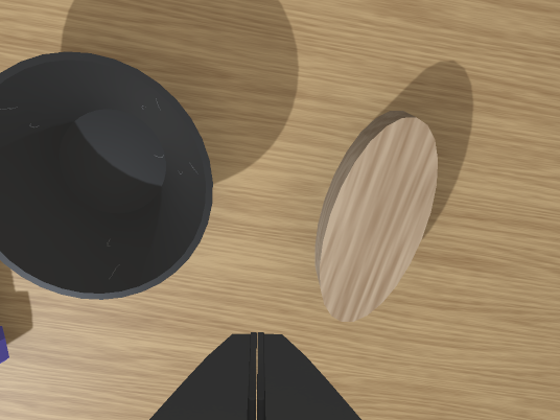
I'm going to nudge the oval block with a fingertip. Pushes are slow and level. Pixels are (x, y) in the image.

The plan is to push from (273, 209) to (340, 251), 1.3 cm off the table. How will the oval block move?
It slides, and turns counterclockwise by about 25° (seen from above).
